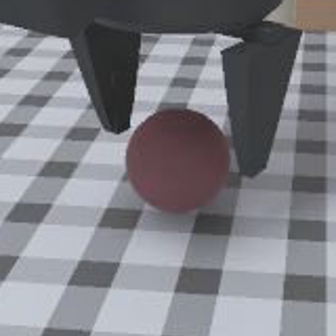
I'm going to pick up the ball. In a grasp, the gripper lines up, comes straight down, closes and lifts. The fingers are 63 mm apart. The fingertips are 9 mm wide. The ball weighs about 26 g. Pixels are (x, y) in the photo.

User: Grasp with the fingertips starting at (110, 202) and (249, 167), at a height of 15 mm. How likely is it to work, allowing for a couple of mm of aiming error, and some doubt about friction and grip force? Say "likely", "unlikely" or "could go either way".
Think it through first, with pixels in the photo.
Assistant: Way in: clear.
The fingers overlap it by 29 mm from their tips.
Width at the pads: 42 mm
Once gripped, the pads press on it about 5° from head-on.
Weight: about 26 g
Center of mass: (178, 160), 8 mm horizontally from the middle of where it's gripped
The pads can hold that.
Answer: likely
